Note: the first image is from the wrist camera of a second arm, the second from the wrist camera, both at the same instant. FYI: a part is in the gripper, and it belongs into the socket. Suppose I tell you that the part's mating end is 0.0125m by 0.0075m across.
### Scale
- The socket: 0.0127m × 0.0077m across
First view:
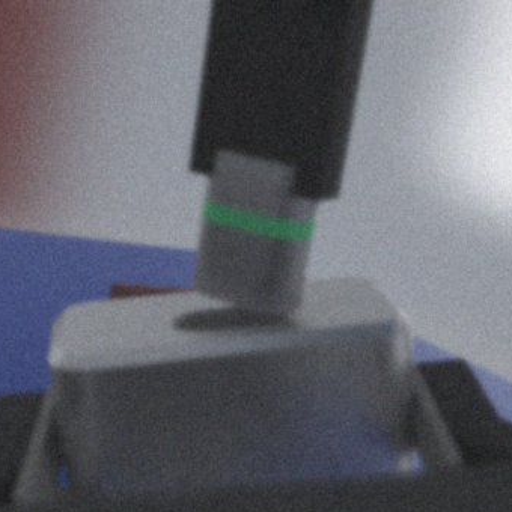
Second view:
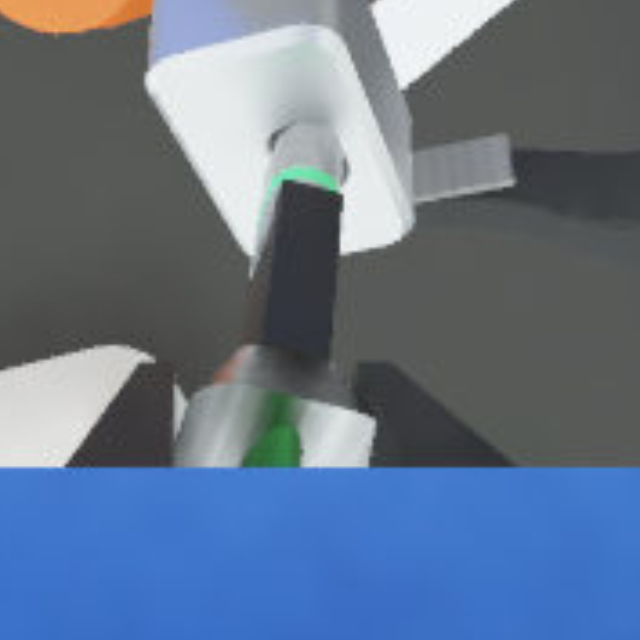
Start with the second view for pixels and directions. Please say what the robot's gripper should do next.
Tilt the part's tail end 4° right and 12° farther from the camera, pivoting on its tip. Turn it 33° counterclockwise, as seen from its tail end. Shift the part 0.8 mm right and 1.8 mm farther from the camera. Then guide it straight in.
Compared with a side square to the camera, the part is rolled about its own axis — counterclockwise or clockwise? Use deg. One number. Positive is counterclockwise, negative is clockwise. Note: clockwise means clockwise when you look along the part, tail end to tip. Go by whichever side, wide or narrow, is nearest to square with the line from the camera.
-11
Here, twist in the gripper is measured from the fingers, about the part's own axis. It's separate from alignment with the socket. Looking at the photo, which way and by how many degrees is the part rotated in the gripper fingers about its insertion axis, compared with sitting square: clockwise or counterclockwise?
clockwise, 12°
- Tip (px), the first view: (245, 298)
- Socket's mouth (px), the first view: (230, 317)
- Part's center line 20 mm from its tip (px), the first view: (275, 113)
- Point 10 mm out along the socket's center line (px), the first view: (222, 227)
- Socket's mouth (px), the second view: (309, 162)
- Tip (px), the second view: (302, 165)
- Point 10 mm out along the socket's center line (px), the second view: (309, 233)
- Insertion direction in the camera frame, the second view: [0.05, -0.88, 0.48]
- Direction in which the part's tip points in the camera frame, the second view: [0.13, -0.75, 0.65]
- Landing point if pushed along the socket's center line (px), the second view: (302, 152)
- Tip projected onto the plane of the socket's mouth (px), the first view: (247, 315)
